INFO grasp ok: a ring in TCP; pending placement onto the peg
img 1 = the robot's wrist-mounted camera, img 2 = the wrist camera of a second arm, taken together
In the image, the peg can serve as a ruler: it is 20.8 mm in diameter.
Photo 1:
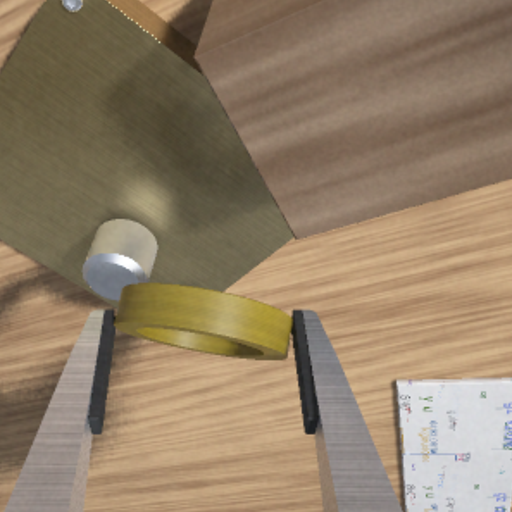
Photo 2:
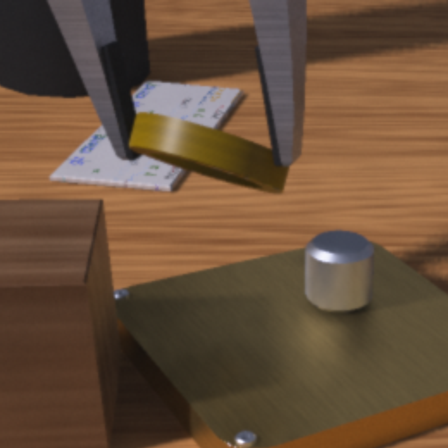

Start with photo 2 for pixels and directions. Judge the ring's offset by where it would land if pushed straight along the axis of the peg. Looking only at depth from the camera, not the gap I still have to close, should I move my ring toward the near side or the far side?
Toward the far side.
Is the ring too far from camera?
No
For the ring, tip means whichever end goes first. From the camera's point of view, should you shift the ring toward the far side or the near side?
The far side
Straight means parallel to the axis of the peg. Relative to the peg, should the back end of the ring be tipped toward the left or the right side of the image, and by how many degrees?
Toward the left side, 16.0 degrees
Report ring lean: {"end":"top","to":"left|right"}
{"end":"top","to":"right"}
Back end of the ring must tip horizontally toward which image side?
Left
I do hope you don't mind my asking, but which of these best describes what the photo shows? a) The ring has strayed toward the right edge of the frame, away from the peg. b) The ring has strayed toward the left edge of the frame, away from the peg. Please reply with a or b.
b
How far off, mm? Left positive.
38.3 mm
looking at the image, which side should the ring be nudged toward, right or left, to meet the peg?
right
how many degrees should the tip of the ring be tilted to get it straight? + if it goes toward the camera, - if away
-27.2°
